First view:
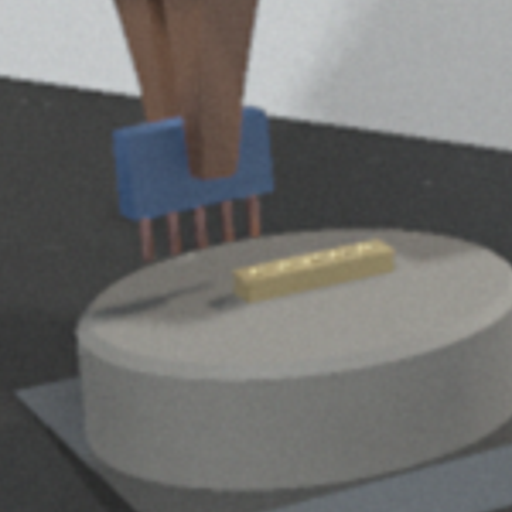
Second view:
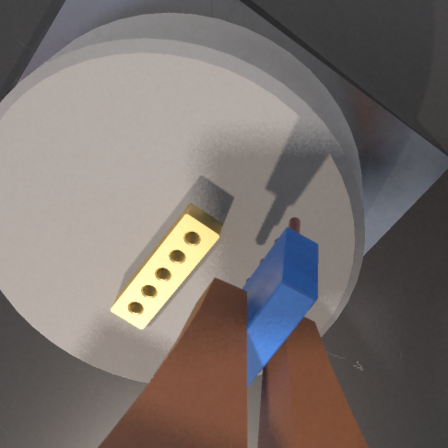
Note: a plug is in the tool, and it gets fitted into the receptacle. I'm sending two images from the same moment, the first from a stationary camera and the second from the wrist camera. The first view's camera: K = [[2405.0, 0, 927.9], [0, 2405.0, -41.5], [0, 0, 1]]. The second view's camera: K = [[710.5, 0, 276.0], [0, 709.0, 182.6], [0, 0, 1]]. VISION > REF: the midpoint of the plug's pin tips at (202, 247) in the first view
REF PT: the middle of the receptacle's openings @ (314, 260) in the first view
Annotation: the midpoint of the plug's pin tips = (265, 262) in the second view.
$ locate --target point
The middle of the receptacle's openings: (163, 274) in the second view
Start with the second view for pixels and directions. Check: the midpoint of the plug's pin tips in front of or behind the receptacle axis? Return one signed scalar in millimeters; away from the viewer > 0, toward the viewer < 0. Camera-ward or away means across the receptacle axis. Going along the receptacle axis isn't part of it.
-10

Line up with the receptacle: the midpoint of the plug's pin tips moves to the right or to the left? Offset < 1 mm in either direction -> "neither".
Left

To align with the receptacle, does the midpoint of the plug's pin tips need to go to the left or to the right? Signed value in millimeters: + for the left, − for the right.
18

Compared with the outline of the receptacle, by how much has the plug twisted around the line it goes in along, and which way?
Anticlockwise, 5.2°.

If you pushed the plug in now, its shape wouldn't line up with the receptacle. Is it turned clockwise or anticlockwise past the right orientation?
It's turned anticlockwise past it.
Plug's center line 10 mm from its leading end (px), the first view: (197, 194)
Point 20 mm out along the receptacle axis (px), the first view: (306, 153)
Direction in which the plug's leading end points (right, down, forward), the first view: [0.03, 0.98, 0.17]
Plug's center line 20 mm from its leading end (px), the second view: (255, 333)
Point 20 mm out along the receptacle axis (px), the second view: (136, 342)
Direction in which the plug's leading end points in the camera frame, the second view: [0.06, -0.46, 0.89]
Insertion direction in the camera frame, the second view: [0.08, -0.44, 0.89]
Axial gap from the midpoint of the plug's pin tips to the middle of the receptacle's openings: 3 mm
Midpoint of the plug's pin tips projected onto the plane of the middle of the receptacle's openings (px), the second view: (266, 255)
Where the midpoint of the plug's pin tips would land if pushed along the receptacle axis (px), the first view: (203, 260)

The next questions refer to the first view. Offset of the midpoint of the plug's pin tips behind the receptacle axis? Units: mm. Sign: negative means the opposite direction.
7

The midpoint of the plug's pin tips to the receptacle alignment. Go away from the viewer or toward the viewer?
Toward
